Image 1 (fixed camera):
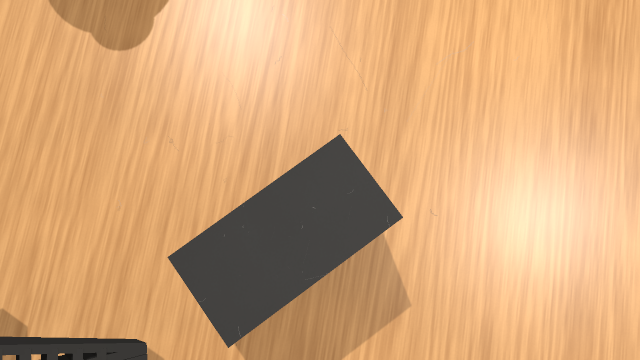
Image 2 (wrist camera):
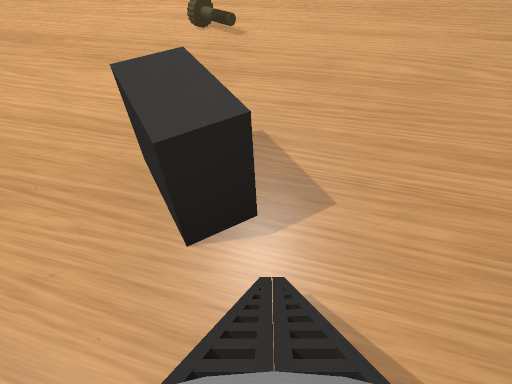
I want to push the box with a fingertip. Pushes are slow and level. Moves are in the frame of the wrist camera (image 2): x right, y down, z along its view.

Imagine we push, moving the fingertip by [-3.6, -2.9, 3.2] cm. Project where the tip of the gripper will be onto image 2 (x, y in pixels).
[189, 212]

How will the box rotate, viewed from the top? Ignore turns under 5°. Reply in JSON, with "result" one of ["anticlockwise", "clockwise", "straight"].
{"result": "clockwise"}
